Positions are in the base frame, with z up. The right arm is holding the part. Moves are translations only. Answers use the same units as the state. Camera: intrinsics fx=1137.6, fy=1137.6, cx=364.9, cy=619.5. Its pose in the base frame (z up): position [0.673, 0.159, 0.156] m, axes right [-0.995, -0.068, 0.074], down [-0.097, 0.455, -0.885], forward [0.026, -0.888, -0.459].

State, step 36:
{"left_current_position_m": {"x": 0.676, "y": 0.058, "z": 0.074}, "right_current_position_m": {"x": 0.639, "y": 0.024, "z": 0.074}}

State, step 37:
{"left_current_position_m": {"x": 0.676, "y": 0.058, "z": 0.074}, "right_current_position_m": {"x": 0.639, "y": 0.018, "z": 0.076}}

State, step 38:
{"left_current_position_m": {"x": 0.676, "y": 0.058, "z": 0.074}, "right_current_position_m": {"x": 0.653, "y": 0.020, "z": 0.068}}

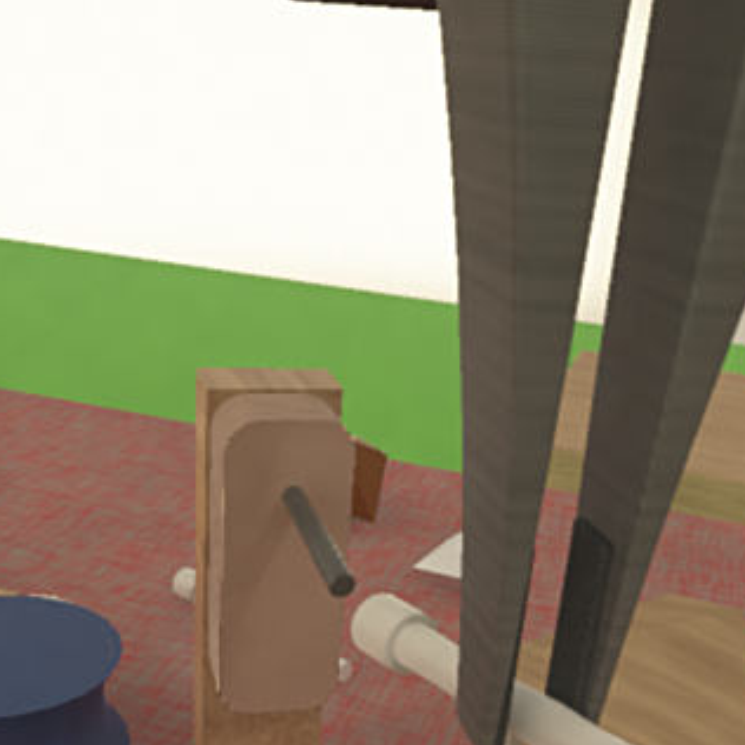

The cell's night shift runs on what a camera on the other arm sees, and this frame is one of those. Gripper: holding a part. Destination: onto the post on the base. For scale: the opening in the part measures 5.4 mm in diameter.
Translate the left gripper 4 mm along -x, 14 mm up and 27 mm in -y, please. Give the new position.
{"x": 0.672, "y": 0.031, "z": 0.088}

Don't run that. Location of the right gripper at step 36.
{"x": 0.639, "y": 0.024, "z": 0.074}

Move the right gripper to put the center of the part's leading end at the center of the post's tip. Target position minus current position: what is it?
{"x": 0.007, "y": -0.012, "z": 0.000}
